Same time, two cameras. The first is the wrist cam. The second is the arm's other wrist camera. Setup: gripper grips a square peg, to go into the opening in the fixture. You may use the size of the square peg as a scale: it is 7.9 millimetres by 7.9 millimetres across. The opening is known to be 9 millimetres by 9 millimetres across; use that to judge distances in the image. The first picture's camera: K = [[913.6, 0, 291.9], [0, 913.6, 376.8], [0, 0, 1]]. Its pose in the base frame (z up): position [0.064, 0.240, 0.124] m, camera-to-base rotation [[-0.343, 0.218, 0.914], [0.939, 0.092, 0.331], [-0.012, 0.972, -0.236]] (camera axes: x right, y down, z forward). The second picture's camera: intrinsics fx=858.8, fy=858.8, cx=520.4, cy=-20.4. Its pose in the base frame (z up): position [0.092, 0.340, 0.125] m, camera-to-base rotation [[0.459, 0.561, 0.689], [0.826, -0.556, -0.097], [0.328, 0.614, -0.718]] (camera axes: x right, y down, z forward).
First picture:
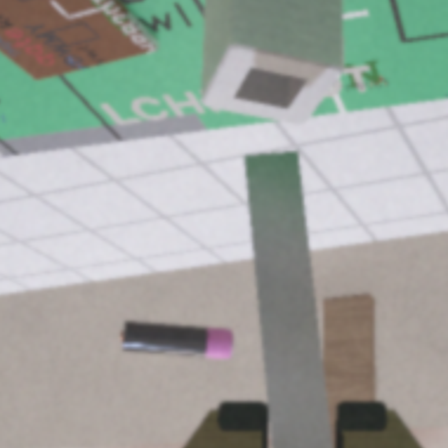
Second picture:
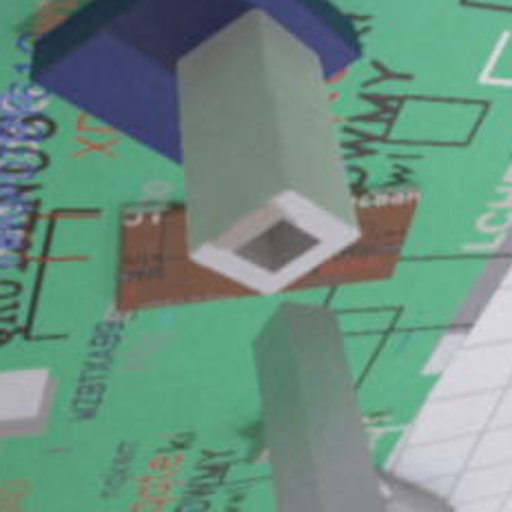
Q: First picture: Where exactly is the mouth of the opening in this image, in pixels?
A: (270, 89)

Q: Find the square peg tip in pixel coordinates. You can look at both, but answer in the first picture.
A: (271, 166)

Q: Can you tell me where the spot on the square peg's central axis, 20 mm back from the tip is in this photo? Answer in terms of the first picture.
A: (284, 292)

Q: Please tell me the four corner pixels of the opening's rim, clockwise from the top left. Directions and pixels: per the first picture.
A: (250, 67), (308, 79), (288, 109), (232, 98)

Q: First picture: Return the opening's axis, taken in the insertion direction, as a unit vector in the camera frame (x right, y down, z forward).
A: [0.01, -0.97, 0.24]

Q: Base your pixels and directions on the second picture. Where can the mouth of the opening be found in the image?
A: (278, 247)

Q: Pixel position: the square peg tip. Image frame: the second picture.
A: (293, 325)

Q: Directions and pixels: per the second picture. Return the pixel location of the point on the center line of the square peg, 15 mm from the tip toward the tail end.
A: (314, 430)

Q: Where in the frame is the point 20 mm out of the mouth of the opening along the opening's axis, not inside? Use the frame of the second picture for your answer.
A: (298, 380)

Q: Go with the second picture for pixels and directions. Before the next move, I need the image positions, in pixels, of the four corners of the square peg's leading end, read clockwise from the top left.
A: (282, 300), (335, 308), (304, 348), (251, 342)

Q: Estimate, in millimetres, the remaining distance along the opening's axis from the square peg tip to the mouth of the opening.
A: 12.5 mm

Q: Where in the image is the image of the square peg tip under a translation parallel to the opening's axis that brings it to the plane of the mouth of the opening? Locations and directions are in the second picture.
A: (281, 245)

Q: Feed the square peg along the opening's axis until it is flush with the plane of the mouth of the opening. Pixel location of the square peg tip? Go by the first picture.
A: (273, 90)

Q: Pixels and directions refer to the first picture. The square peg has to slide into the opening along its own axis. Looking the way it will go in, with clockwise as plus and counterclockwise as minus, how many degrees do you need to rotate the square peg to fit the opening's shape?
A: +20°

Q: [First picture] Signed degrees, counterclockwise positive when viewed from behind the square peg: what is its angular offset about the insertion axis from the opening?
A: +20

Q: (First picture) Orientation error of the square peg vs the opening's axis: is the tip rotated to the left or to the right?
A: left

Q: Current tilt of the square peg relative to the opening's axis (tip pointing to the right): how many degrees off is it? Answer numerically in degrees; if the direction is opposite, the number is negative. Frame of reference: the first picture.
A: -6

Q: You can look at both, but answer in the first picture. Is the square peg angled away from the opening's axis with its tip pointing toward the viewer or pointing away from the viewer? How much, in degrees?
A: 2° away
